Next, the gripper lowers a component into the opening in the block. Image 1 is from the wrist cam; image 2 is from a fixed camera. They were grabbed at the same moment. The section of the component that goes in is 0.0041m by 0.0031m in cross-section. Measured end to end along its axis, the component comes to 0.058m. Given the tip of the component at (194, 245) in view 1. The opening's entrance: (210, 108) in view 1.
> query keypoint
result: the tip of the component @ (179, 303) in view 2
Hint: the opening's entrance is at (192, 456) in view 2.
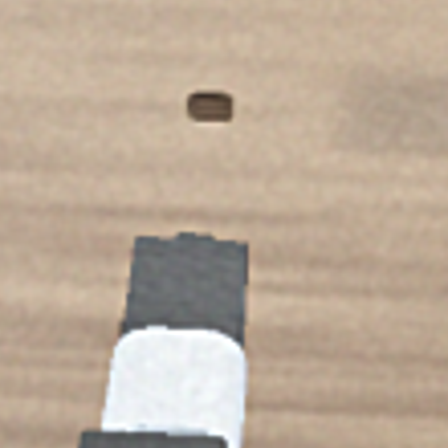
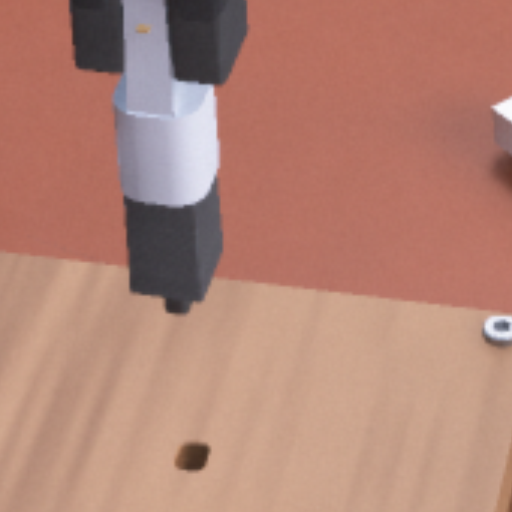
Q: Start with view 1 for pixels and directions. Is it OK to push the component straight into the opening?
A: Yes. It's lined up and straight, so slide it straight in.
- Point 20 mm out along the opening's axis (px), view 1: (197, 219)
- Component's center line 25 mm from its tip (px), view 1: (174, 419)
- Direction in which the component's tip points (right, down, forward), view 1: [0.00, -0.62, 0.78]
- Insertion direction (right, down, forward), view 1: [0.00, -0.62, 0.78]
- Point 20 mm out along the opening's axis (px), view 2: (182, 330)
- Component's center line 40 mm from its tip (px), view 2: (158, 29)
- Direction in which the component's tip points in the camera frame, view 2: [0.09, 0.85, 0.51]
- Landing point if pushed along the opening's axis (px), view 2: (191, 456)
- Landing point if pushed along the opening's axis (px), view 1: (210, 108)
